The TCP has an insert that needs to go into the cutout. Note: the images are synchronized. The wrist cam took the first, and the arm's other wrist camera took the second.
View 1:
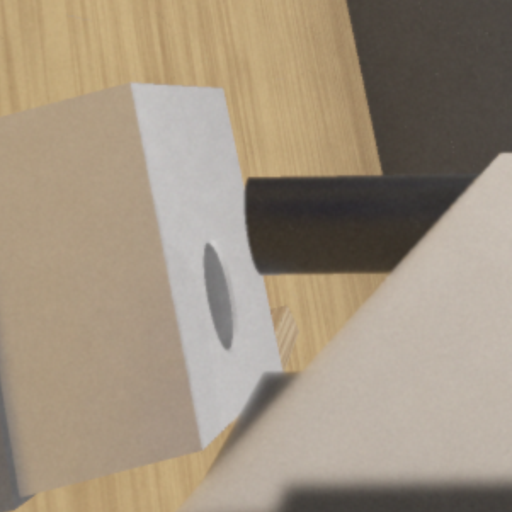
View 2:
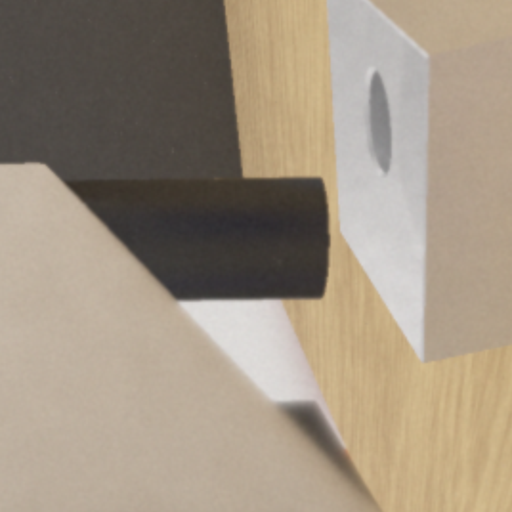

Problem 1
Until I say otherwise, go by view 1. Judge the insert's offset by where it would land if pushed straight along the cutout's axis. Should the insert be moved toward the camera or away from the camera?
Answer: away from the camera
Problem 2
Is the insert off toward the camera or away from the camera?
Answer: toward the camera
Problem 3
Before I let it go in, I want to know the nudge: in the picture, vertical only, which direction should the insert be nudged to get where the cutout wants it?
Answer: Down
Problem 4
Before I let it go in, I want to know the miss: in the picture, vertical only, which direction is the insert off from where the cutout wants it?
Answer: Up
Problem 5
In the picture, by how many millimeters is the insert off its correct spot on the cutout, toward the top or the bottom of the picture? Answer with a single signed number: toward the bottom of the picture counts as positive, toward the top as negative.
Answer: -12.3 mm
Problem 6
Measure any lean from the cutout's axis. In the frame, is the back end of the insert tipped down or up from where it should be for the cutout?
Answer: down
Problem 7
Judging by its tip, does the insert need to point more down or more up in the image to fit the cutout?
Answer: down
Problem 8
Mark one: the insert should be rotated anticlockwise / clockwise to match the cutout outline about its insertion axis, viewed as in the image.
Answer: clockwise
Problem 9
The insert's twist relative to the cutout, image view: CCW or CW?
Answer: CCW
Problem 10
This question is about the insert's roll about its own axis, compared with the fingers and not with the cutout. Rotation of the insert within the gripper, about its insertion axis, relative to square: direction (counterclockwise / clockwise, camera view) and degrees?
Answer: counterclockwise, 8°
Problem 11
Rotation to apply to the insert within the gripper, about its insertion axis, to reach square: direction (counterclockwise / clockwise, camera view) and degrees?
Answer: clockwise, 8°
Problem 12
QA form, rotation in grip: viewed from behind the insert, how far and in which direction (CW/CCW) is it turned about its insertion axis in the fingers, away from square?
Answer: 8° CCW
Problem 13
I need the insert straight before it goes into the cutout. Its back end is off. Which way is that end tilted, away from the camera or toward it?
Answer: Away from the camera.
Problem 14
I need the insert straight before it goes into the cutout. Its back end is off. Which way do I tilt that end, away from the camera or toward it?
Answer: Toward the camera.
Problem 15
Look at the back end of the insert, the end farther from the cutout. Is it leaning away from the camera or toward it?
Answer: Away
